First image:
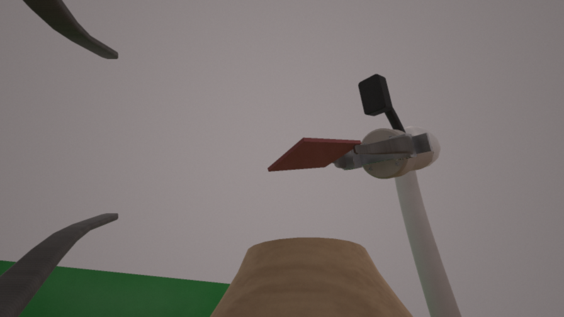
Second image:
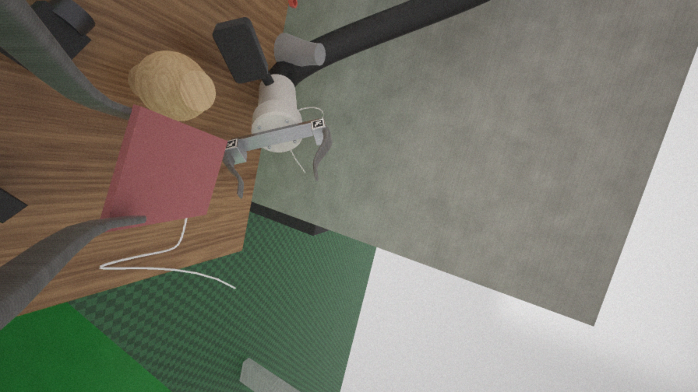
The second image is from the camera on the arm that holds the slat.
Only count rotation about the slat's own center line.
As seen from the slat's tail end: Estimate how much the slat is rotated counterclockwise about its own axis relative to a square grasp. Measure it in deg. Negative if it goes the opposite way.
-16.2

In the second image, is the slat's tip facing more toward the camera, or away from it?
away
